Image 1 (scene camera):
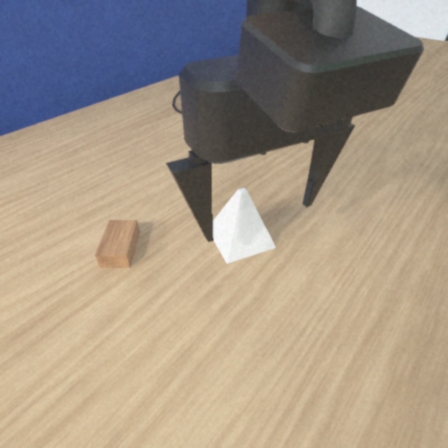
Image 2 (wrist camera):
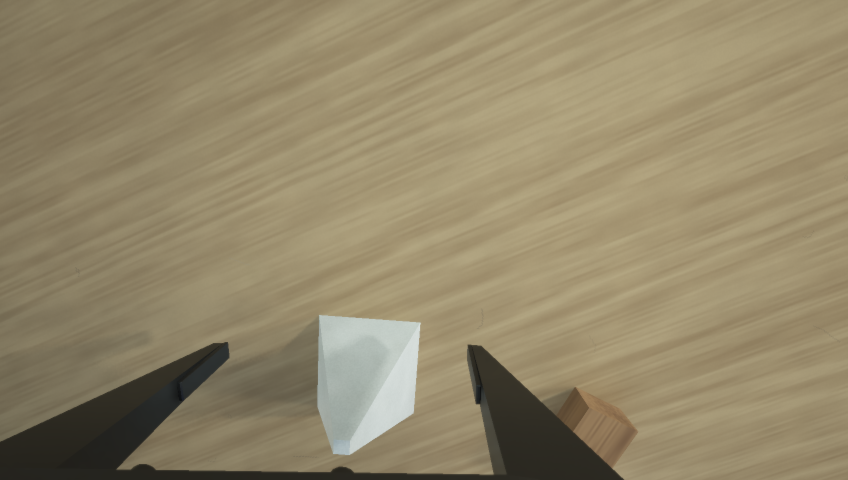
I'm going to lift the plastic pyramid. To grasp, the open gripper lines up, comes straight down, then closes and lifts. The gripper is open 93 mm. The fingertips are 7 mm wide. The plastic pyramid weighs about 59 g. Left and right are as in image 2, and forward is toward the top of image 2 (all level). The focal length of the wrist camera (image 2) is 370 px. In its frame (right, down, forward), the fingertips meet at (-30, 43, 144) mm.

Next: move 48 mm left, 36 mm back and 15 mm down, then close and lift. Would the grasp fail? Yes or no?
Yes

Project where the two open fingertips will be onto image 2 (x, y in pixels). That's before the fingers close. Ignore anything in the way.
(150, 405) and (355, 408)
